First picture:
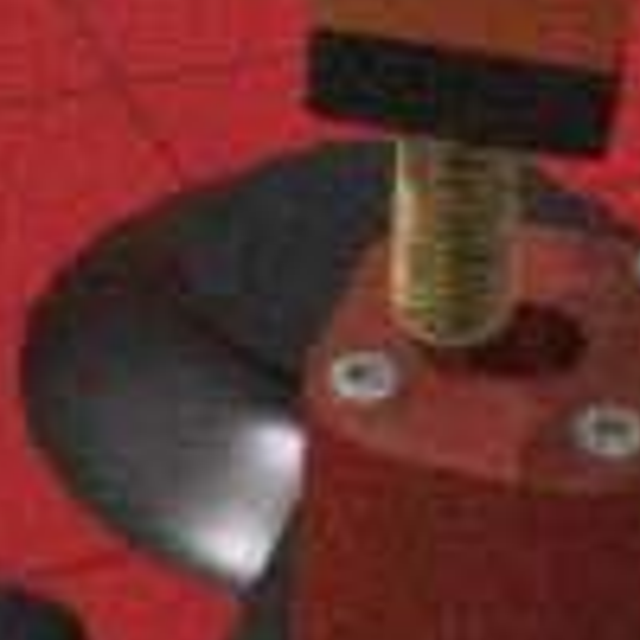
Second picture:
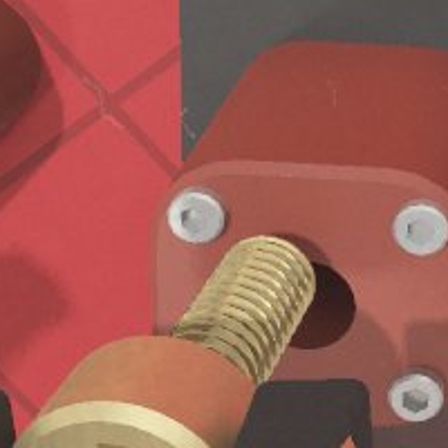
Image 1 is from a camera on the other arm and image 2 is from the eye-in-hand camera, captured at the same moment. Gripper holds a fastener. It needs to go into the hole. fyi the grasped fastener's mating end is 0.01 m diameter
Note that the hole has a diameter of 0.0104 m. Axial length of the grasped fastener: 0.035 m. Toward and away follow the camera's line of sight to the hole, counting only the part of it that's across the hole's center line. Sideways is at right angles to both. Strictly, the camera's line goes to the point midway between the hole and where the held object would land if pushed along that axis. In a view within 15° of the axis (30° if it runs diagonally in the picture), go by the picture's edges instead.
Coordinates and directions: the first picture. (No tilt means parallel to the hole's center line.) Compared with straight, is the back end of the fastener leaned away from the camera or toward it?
Toward the camera
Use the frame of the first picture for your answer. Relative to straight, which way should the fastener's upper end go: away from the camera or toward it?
Its upper end should go away from the camera.
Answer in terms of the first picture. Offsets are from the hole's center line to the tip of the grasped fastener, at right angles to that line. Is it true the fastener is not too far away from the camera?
Yes
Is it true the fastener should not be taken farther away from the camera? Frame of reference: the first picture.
No
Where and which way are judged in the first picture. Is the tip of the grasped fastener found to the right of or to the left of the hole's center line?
left
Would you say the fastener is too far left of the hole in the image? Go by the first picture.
Yes
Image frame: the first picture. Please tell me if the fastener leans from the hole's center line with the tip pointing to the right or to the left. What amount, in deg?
right, 1 degree
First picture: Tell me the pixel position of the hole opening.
(523, 339)
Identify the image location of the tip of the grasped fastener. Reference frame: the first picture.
(452, 306)
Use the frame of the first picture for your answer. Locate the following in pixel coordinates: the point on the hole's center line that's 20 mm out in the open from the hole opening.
(544, 130)
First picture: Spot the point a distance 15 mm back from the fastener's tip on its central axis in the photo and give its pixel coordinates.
(461, 159)
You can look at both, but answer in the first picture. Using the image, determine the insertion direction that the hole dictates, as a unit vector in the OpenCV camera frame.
[-0.05, 0.86, 0.52]
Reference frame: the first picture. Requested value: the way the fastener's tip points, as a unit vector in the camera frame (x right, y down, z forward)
[-0.03, 0.80, 0.60]
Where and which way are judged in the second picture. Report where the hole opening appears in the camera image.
(305, 305)
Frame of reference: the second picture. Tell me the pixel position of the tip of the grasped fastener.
(269, 277)
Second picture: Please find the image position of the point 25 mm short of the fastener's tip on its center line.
(167, 437)
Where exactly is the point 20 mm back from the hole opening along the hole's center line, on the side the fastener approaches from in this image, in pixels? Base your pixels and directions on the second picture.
(258, 428)
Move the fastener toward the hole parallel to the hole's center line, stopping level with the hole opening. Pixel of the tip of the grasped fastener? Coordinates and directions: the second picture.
(278, 257)
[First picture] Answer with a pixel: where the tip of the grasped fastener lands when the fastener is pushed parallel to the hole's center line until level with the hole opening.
(448, 345)
